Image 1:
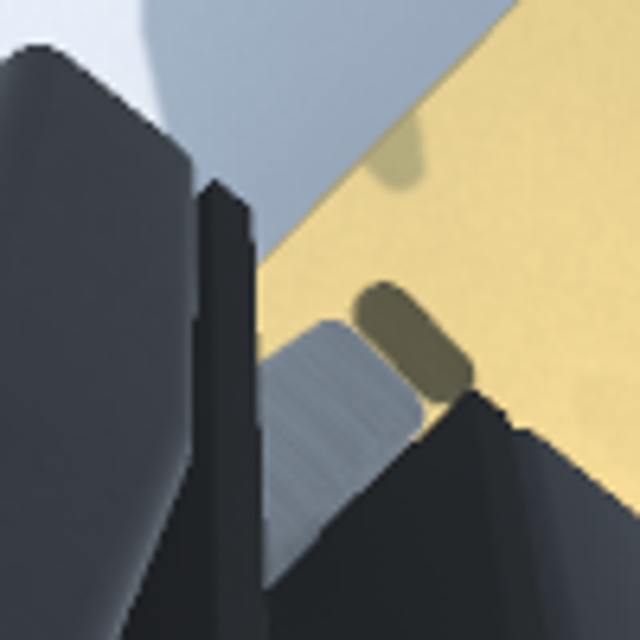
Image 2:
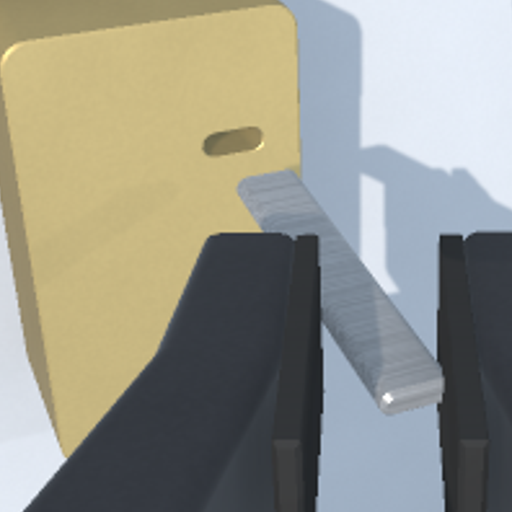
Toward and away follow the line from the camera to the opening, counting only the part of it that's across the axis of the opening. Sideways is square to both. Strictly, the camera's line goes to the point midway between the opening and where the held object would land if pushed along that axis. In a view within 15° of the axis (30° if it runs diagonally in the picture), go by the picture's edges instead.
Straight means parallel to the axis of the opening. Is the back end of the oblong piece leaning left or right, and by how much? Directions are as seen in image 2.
Left, 2°
